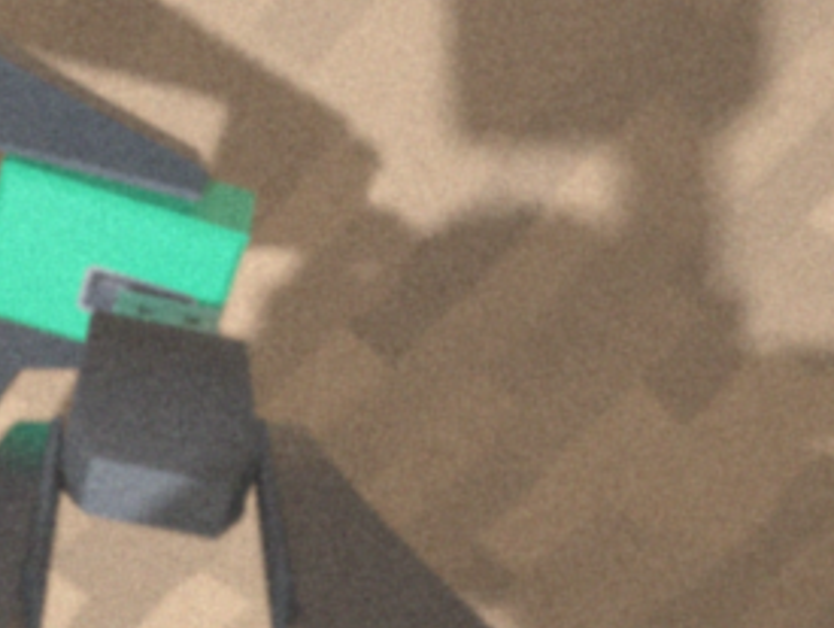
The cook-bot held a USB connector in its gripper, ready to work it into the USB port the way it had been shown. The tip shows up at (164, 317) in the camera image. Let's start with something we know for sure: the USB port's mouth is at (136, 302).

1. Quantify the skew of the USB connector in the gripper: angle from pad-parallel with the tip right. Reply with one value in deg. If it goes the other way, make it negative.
1

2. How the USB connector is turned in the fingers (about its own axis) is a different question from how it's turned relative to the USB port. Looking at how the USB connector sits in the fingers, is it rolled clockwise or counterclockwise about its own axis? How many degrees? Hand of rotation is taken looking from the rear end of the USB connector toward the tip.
Clockwise, 11°

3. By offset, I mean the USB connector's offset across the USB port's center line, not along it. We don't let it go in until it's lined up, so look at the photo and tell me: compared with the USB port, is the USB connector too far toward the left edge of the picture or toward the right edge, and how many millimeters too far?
Toward the right edge, 3.6 mm

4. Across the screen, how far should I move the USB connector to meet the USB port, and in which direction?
3.6 mm to the left

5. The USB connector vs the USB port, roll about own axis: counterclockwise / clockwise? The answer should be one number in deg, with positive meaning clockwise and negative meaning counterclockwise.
-4

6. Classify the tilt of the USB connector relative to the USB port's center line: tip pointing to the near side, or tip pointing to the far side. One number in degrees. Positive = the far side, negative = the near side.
6

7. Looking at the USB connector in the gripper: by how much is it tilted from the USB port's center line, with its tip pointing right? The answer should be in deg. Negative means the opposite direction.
-3

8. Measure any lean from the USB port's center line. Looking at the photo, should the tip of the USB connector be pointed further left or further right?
It should be pointed further right.

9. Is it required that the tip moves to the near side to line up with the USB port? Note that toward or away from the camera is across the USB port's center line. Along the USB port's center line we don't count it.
No
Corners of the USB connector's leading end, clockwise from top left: (117, 288), (220, 310), (211, 346), (109, 325)
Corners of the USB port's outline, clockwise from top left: (91, 269), (192, 300), (180, 335), (81, 305)
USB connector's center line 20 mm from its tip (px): (161, 384)
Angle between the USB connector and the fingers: 2°
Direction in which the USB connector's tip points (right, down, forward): [0.02, -0.37, 0.93]
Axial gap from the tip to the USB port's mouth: 5.3 mm
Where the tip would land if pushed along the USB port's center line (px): (169, 299)
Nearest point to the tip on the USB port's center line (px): (131, 321)
